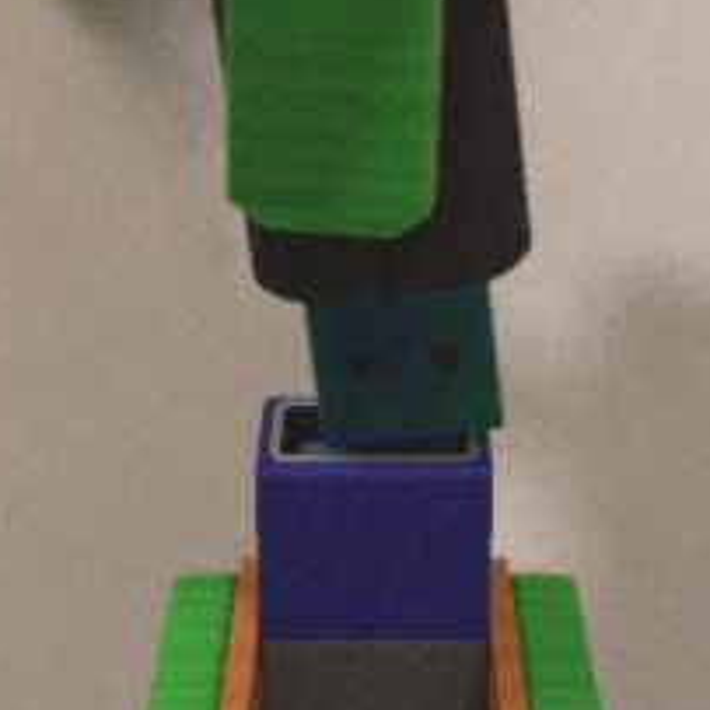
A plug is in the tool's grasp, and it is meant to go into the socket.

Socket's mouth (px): (374, 430)
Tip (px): (413, 419)
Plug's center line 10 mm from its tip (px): (396, 284)
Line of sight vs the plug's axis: 55°
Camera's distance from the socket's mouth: 9.1 cm
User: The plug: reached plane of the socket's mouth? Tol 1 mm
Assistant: Yes
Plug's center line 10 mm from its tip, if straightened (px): (414, 286)
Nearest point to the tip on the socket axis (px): (374, 419)
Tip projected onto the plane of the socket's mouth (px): (413, 430)
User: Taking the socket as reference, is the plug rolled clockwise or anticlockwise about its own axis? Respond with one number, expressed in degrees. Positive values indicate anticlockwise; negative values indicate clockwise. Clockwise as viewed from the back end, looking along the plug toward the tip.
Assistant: 1
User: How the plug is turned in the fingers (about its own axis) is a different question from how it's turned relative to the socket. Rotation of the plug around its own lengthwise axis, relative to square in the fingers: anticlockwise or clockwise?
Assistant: Anticlockwise
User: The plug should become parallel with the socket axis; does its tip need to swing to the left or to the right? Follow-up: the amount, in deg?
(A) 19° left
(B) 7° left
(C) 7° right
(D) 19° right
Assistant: B
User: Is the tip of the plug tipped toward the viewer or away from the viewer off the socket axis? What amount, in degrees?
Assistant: Toward, 2°
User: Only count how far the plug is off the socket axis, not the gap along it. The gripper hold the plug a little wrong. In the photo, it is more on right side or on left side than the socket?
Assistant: Right side
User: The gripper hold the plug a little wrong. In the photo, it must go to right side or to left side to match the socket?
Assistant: Left side
